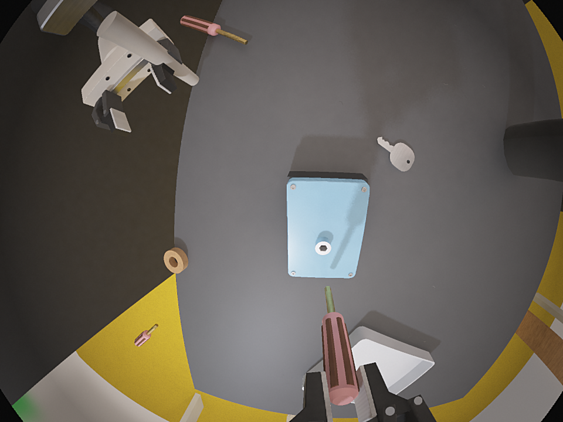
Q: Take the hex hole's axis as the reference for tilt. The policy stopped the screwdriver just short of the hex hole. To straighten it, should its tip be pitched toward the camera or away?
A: Its tip should be pitched toward the camera.
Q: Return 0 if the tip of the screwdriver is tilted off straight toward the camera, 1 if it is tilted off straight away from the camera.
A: 1
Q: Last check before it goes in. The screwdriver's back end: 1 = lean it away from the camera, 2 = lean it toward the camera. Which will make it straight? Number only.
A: 1
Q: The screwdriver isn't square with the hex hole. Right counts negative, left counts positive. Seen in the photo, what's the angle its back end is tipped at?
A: -3°
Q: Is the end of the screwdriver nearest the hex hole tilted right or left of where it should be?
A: left
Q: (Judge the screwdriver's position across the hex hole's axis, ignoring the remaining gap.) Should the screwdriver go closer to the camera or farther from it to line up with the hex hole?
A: Closer
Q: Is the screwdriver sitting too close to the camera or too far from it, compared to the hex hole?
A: Too far
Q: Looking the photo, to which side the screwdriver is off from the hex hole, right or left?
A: Right
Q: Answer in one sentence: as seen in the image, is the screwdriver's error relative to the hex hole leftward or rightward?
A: Its error is rightward.
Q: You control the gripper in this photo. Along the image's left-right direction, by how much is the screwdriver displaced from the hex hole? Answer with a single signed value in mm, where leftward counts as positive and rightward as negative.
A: -2 mm
